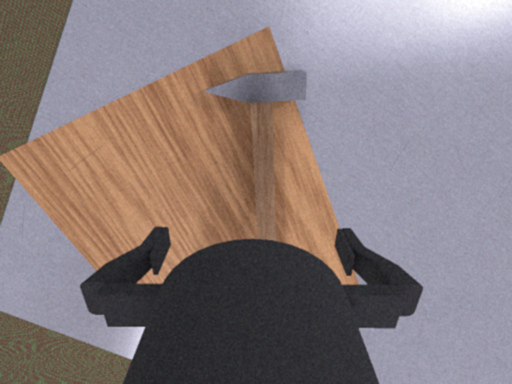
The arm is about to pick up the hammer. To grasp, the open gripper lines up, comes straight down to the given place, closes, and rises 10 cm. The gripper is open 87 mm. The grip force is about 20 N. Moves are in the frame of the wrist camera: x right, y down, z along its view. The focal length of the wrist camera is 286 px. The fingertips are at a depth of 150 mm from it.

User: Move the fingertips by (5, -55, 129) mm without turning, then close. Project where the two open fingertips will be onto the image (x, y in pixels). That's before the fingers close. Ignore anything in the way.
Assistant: (214, 159) and (303, 160)

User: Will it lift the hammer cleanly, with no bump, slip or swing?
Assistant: Yes.

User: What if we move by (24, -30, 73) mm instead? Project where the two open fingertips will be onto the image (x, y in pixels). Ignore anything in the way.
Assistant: (229, 183) and (340, 184)

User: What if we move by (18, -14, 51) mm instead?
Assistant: (217, 205) and (341, 206)
